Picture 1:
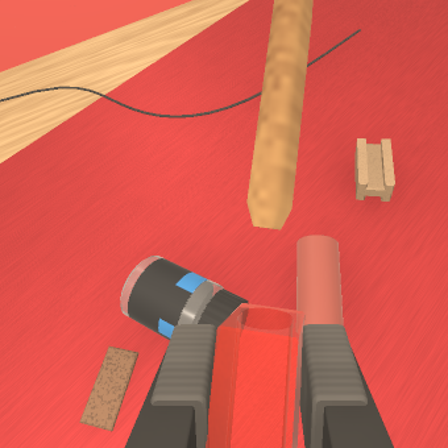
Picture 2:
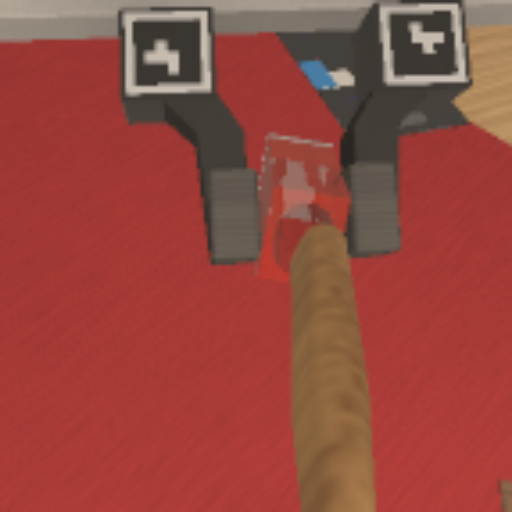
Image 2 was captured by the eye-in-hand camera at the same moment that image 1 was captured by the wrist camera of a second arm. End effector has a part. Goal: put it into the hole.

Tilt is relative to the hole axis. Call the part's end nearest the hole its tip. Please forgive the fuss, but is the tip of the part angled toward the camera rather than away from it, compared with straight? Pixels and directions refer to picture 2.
Yes
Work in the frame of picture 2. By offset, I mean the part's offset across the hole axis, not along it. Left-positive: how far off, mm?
-2 mm
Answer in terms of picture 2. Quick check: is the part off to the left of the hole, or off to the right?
It's off to the right.
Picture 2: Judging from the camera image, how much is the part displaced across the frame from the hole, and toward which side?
2 mm toward the right
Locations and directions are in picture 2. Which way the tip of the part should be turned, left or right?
It should be turned to the left.
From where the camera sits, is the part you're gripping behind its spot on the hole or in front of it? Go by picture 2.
In front
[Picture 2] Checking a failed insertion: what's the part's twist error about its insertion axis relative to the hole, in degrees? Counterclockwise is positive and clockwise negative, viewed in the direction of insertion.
-16°
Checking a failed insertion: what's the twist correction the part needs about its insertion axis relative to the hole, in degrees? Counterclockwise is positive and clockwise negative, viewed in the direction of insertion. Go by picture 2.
16°
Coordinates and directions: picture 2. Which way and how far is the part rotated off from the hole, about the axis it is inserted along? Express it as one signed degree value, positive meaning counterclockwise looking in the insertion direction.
-16°
